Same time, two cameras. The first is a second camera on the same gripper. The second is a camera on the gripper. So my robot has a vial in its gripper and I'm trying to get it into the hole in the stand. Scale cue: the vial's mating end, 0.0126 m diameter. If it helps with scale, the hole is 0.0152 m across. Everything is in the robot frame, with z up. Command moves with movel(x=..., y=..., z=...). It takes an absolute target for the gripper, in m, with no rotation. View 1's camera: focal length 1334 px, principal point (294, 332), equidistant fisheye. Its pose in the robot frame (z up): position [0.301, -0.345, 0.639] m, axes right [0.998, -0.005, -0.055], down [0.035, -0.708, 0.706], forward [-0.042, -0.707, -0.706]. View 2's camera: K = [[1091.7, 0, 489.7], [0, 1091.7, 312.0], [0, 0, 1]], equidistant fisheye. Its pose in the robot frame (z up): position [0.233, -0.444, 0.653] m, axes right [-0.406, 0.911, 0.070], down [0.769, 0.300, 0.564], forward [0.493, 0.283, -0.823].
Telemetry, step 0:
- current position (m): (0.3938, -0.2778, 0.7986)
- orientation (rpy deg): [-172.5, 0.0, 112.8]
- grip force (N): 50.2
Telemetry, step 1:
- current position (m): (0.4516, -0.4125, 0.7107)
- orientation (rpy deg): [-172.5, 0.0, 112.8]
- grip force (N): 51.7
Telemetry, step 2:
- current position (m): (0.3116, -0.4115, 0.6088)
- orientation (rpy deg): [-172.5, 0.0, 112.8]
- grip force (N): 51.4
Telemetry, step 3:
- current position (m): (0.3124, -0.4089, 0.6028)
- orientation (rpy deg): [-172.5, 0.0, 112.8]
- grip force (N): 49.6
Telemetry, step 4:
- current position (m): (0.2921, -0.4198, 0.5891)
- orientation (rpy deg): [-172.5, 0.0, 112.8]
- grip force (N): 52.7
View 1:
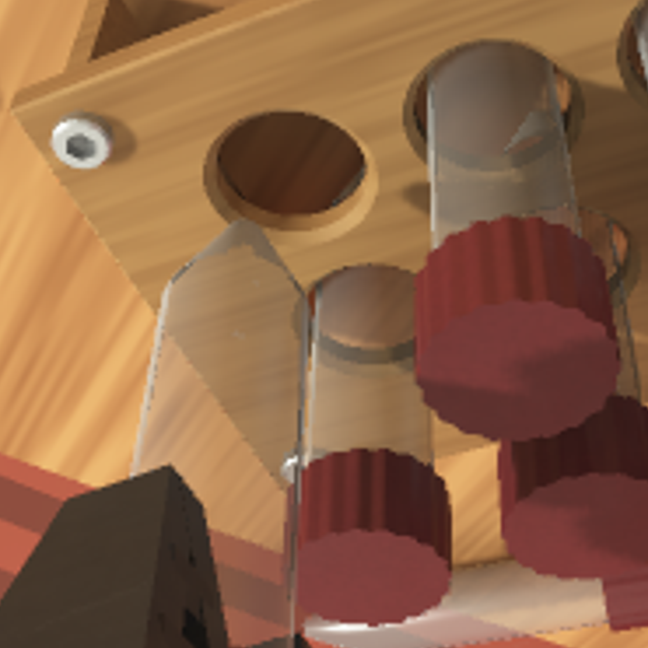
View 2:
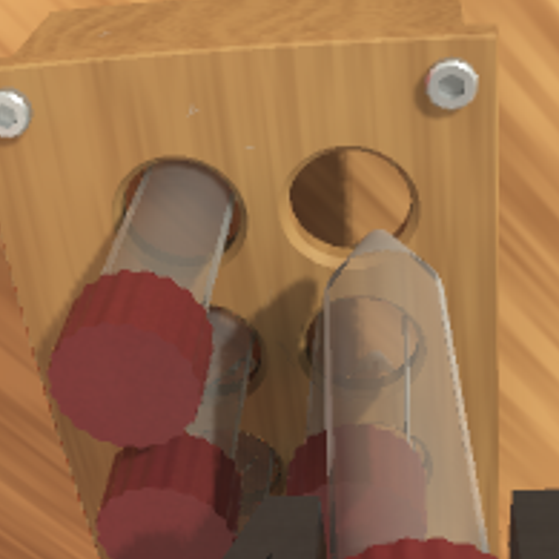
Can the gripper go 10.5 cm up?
movel(x=0.2921, y=-0.4198, z=0.6941)
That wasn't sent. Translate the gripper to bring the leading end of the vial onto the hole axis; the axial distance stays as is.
movel(x=0.2956, y=-0.4225, z=0.5891)
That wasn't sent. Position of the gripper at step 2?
(0.3116, -0.4115, 0.6088)
